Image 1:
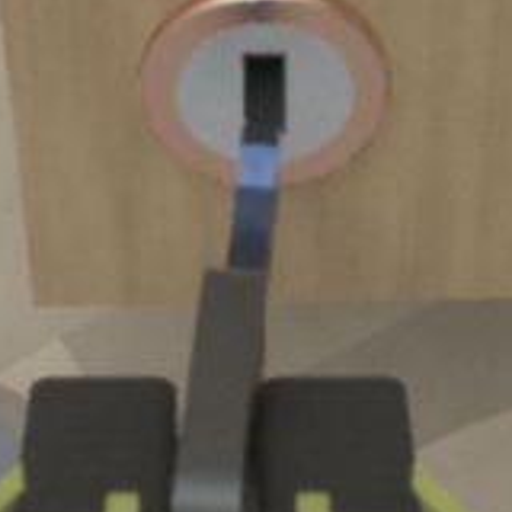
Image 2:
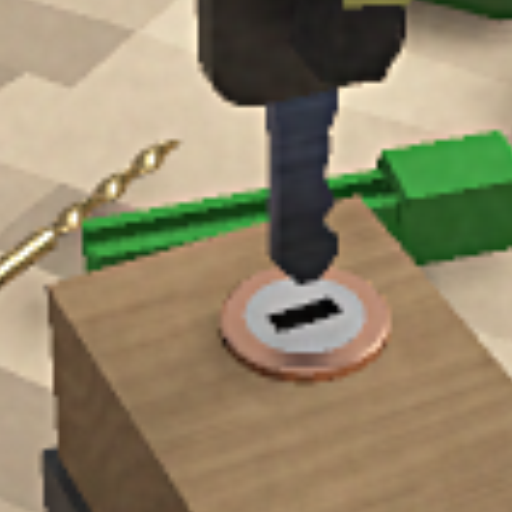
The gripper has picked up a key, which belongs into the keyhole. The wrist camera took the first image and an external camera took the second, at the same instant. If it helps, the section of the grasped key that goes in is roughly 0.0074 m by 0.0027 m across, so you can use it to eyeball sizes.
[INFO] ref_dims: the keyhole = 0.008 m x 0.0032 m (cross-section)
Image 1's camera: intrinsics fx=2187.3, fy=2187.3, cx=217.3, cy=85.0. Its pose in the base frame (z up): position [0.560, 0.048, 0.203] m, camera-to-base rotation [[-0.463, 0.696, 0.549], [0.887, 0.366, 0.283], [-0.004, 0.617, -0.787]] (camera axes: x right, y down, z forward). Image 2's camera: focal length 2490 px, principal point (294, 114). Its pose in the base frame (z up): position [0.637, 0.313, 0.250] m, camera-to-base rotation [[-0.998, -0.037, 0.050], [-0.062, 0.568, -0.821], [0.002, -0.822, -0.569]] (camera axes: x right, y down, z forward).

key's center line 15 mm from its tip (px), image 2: (303, 160)
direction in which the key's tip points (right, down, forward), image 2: [0.01, 0.87, 0.49]
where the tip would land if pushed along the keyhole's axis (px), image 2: (304, 313)
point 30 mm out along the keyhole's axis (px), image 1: (270, 382)
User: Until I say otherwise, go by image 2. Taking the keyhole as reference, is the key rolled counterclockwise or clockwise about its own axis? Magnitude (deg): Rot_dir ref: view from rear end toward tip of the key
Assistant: clockwise, 2°
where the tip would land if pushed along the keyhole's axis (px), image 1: (262, 94)
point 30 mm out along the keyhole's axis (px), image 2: (306, 92)
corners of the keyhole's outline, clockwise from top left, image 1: (242, 53), (285, 52), (286, 135), (244, 136)
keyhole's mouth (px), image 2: (304, 314)
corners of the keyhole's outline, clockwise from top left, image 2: (266, 316), (330, 296), (343, 313), (278, 333)
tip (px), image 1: (263, 138)
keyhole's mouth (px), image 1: (264, 94)
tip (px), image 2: (304, 277)
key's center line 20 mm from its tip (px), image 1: (241, 323)
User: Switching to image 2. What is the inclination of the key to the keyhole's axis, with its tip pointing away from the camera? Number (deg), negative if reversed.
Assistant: -5
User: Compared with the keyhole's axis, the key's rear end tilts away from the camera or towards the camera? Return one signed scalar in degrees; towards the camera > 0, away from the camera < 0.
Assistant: -5
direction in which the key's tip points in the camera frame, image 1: [0.09, -0.59, 0.80]
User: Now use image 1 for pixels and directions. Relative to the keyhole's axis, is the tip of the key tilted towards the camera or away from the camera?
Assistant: away
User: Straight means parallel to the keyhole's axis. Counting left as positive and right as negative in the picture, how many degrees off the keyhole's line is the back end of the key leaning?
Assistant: 5°
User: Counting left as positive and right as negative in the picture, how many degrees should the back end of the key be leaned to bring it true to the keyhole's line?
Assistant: -5°
